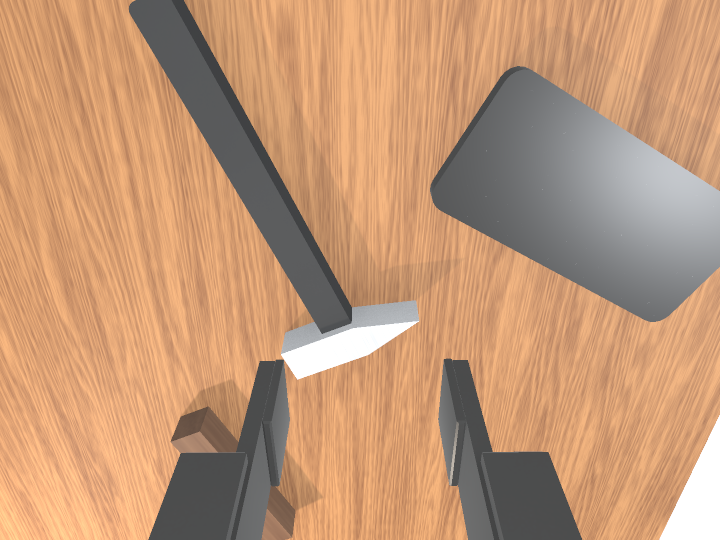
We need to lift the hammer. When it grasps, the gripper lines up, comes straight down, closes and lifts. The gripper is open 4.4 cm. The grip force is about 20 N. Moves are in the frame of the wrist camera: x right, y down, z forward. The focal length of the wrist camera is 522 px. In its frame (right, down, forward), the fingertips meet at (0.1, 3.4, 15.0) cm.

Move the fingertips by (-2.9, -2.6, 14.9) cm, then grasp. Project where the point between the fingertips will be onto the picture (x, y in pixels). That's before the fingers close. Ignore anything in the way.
(311, 284)

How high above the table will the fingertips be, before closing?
0.9 cm

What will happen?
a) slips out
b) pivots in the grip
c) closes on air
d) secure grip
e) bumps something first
d

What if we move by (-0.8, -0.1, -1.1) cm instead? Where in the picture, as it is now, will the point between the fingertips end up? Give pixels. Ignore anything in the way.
(333, 394)

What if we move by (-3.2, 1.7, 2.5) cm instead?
(267, 424)

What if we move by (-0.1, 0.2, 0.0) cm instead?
(361, 396)

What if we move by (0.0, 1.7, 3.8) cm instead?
(363, 414)
